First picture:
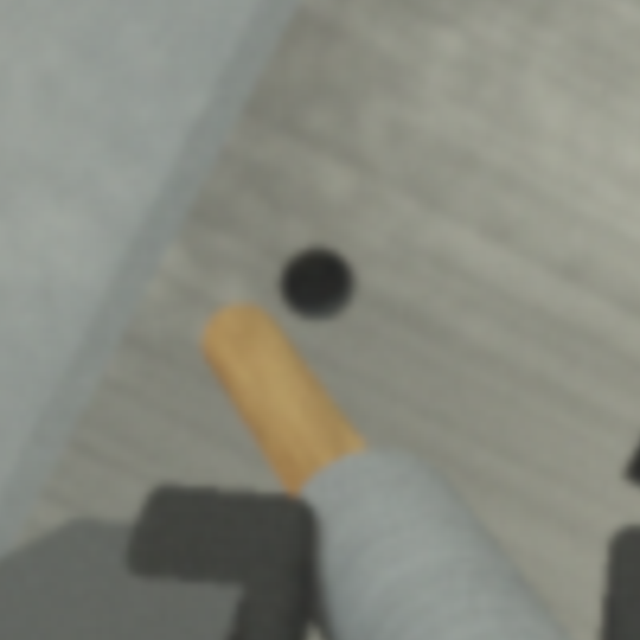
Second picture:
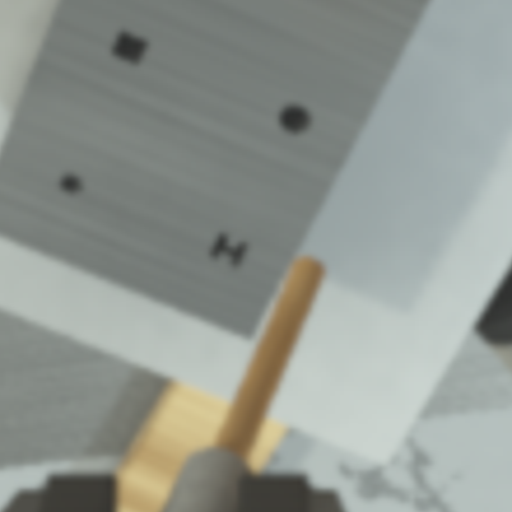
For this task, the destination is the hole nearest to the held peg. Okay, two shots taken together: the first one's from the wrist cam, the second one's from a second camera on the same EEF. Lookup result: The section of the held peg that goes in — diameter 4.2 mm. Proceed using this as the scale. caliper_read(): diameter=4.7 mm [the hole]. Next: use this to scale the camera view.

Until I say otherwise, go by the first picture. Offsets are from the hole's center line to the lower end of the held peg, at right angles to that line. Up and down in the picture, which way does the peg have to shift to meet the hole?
Down
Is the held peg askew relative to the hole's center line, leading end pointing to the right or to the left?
left
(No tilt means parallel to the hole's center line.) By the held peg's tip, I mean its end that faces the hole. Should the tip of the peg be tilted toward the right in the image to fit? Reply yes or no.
yes
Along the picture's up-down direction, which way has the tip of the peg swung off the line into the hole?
Upward
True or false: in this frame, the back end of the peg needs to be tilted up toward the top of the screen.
True
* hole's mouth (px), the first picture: [317, 284]
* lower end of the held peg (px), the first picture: [241, 342]
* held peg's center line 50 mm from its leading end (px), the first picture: [422, 611]
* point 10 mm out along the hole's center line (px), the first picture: [325, 313]
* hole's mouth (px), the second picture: [294, 119]
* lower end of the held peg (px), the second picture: [308, 270]
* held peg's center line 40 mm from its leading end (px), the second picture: [218, 481]
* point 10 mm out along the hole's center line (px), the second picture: [285, 156]
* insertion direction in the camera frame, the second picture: [0.11, -0.49, 0.87]
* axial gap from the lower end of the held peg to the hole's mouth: 33 mm
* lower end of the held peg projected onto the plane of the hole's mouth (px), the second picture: [336, 135]
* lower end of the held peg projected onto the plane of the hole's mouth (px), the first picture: [227, 241]
